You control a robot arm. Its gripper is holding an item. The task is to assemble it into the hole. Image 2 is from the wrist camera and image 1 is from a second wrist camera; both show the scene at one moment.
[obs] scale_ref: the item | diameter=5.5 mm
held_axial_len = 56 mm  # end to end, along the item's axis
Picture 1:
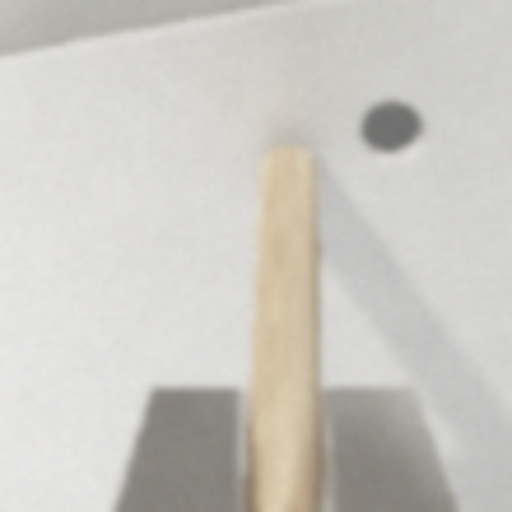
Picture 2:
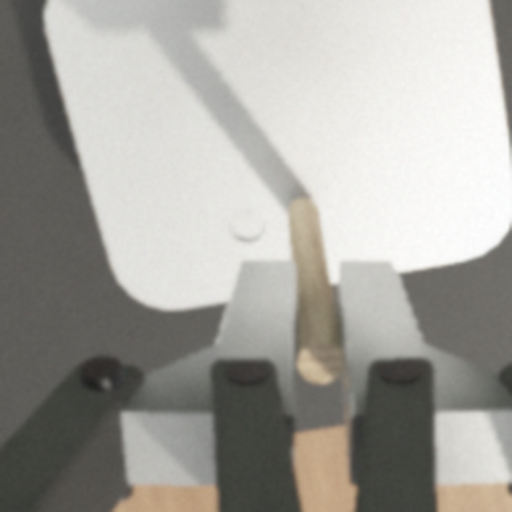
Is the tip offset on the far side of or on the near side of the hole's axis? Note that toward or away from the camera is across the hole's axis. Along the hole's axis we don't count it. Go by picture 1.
Far side
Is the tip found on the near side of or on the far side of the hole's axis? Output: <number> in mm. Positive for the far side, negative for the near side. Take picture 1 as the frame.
1.9
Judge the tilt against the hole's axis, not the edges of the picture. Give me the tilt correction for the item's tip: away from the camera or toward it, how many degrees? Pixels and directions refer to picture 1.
Away from the camera, 5.6°
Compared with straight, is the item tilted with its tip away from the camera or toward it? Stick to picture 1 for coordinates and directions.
It's tilted with its tip toward the camera.
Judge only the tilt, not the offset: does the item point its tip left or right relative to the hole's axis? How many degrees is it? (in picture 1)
2.5° right
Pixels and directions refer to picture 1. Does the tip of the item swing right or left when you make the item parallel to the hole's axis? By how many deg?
2.5° left
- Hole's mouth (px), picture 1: (392, 131)
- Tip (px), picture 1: (289, 172)
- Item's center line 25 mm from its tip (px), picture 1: (287, 311)
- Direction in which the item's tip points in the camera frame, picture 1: [0.03, -0.43, 0.90]
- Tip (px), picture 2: (303, 213)
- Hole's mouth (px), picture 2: (247, 227)
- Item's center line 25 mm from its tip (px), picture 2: (309, 267)
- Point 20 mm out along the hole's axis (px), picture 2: (242, 282)
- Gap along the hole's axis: 1.8 mm
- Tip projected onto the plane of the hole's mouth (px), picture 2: (303, 209)
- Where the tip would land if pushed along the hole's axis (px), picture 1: (288, 165)
